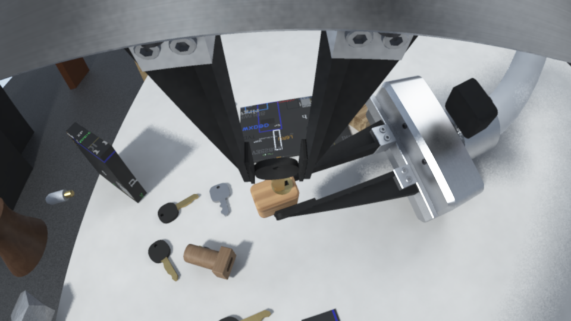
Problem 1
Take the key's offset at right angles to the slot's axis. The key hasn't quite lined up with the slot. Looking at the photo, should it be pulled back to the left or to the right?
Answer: It should be pulled back to the right.

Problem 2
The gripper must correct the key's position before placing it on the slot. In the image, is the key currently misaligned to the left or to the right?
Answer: To the left

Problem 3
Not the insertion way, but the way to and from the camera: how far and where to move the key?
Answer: 4 mm farther from the camera

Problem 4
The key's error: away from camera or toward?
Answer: Toward the camera.

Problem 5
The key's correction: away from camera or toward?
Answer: Away from the camera.

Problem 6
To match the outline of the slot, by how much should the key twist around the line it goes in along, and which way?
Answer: Anticlockwise, 14.7°.

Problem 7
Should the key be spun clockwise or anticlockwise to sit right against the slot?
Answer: anticlockwise

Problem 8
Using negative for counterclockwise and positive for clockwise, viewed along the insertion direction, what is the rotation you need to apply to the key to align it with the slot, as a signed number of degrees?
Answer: -14.7°
